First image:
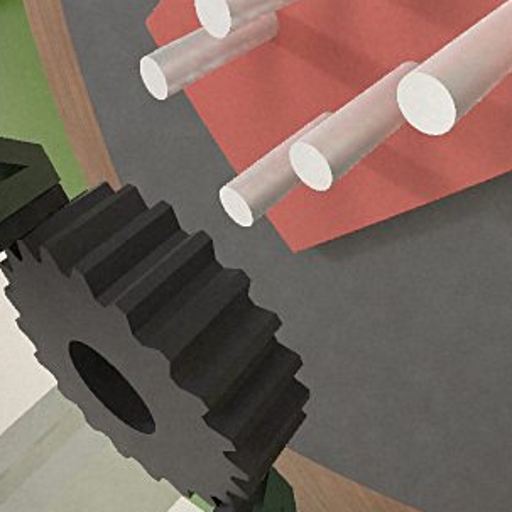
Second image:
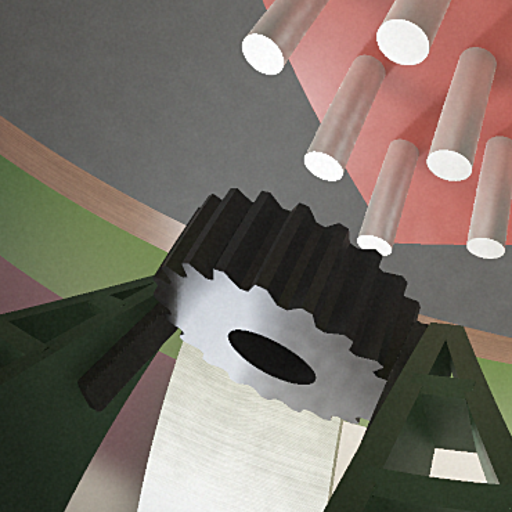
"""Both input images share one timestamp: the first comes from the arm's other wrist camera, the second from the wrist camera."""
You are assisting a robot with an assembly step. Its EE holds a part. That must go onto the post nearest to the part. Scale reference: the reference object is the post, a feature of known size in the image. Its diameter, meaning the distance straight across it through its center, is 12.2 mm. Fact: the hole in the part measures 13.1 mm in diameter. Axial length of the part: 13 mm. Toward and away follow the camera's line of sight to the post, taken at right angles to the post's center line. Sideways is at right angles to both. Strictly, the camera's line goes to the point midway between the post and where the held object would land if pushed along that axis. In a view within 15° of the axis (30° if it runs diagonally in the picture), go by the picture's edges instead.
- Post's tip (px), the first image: [425, 104]
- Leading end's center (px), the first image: [179, 320]
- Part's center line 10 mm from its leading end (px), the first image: [126, 372]
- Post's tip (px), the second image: [402, 42]
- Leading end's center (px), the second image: [302, 285]
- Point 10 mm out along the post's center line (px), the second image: [388, 72]
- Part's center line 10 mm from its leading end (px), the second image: [278, 341]
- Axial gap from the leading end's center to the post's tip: 58.7 mm
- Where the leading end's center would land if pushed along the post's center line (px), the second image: [402, 39]
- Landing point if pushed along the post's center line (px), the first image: [428, 103]
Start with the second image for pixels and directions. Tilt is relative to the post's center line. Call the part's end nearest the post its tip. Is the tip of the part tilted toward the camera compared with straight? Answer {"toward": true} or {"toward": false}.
{"toward": false}
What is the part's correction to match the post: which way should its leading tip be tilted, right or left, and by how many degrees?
Left, 5 degrees
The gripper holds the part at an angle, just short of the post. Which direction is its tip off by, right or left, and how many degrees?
Right, 5 degrees
